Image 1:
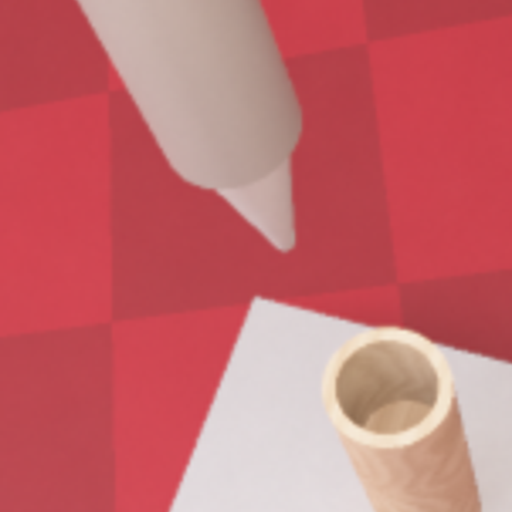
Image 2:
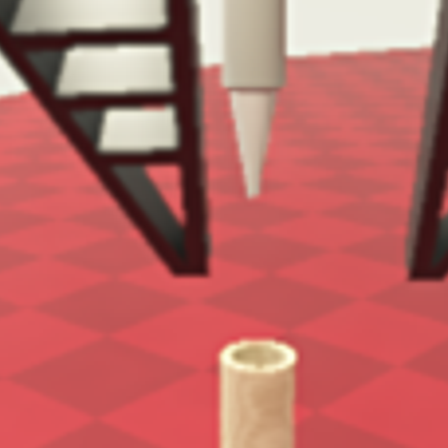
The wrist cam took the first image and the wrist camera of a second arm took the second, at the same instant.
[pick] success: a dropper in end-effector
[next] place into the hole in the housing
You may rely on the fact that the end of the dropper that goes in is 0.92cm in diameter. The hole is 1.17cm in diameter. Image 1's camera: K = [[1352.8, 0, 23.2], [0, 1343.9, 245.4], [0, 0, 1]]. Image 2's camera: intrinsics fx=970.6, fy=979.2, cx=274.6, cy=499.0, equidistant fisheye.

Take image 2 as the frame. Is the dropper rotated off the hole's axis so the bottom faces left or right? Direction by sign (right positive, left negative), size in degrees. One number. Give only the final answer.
1
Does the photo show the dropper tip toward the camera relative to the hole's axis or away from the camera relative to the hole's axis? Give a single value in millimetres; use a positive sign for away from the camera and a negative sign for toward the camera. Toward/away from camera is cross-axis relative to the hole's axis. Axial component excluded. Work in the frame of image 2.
6.9
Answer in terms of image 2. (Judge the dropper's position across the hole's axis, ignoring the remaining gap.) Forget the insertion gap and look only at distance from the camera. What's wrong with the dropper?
Too far from the camera.
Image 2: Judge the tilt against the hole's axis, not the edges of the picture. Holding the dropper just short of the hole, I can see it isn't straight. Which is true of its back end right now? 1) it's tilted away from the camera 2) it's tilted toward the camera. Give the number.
1
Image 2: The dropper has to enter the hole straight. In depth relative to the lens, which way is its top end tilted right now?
Away from the lens
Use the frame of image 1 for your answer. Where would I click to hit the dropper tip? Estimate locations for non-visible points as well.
(285, 242)
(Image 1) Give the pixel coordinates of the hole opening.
(386, 386)
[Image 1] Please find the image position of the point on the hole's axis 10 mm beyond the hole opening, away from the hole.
(375, 354)
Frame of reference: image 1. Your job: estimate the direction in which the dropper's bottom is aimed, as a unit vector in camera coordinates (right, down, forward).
[0.37, 0.45, 0.81]
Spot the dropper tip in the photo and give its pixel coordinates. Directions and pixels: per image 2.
(253, 195)
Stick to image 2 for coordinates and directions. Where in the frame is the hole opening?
(258, 355)
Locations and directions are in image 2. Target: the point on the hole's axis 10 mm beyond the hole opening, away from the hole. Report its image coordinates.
(259, 308)
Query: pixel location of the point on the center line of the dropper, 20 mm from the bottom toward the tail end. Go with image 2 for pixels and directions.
(253, 94)
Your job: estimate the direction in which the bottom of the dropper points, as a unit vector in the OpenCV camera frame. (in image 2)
[-0.01, 0.87, 0.50]
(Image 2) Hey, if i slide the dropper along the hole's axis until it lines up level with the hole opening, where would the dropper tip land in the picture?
(251, 342)
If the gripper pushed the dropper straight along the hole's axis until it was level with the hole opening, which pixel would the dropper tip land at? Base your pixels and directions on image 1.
(334, 357)
